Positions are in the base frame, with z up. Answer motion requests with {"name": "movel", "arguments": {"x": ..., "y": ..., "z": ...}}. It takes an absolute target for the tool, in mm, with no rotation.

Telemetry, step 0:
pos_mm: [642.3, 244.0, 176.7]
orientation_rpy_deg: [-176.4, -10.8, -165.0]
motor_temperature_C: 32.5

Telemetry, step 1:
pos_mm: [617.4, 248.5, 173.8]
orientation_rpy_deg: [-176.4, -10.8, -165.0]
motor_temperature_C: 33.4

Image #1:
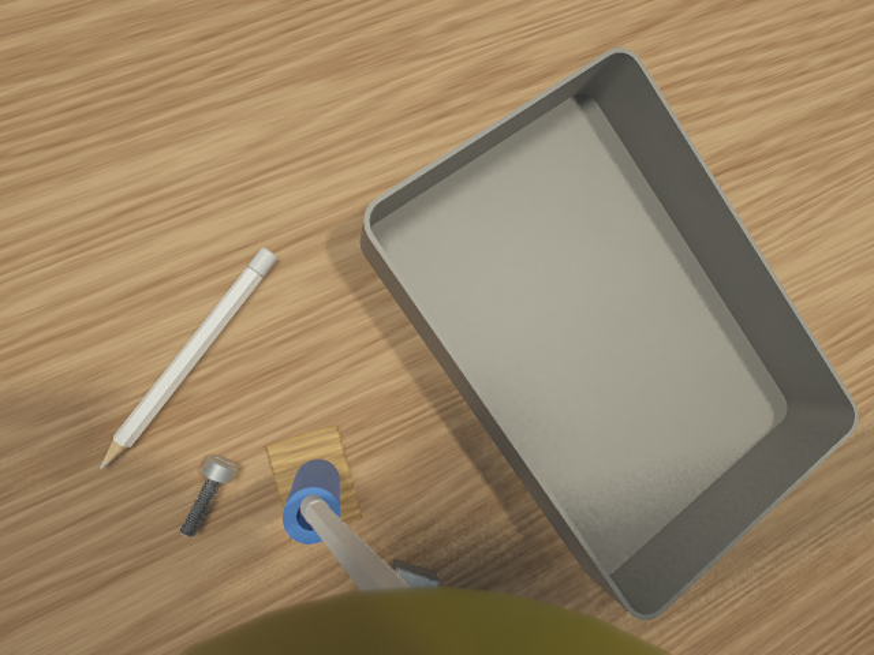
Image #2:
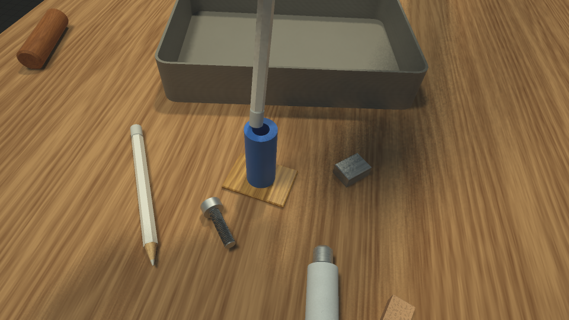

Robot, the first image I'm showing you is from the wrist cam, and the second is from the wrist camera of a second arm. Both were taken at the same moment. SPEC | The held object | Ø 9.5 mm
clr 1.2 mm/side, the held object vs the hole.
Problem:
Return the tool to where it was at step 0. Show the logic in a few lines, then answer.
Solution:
Now at [617.4, 248.5, 173.8]
Move by [24.9, -4.5, 2.9]
x: 617.4 + 24.9 = 642.3
y: 248.5 - 4.5 = 244.0
z: 173.8 + 2.9 = 176.7
So: {"name": "movel", "arguments": {"x": 642.3, "y": 244.0, "z": 176.7}}
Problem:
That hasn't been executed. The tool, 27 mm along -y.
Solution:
{"name": "movel", "arguments": {"x": 617.4, "y": 221.5, "z": 173.8}}
